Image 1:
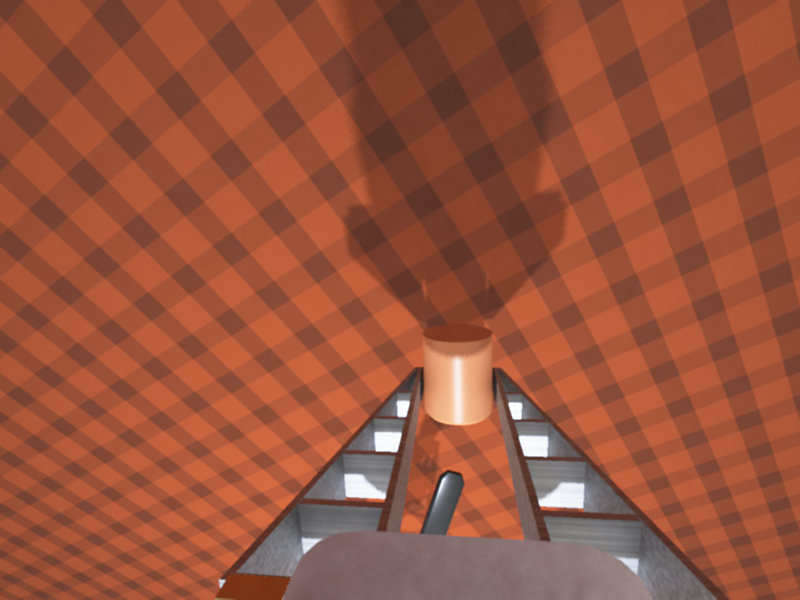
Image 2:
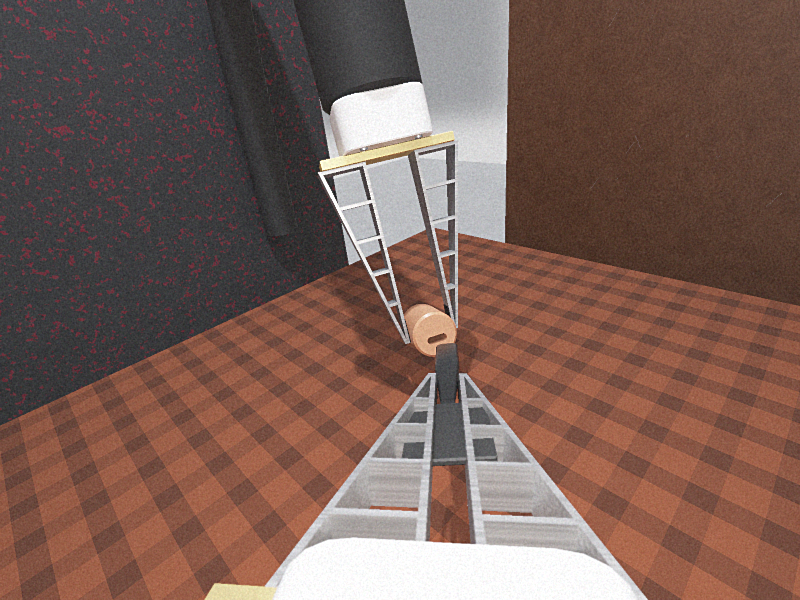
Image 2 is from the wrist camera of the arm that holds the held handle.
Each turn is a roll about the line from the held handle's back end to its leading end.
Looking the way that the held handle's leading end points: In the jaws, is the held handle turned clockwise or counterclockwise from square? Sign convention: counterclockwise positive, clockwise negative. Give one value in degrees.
5
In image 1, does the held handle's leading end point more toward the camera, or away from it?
toward
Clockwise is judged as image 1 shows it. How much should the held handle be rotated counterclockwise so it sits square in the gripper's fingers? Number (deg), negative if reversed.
5
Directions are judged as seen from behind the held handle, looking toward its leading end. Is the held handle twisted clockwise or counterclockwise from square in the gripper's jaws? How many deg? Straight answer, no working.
5° counterclockwise
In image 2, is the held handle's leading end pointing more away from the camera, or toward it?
away
